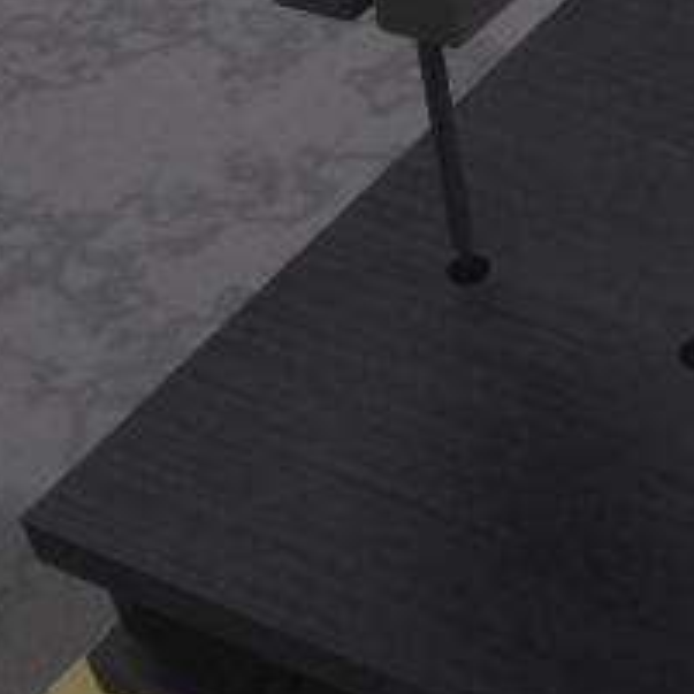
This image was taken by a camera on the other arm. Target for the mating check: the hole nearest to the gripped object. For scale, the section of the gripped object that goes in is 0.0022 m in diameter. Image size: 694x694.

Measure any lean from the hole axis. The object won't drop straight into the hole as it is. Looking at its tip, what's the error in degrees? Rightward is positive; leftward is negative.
-3°
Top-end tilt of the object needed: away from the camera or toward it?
The top end needs tilting 5° toward the camera.
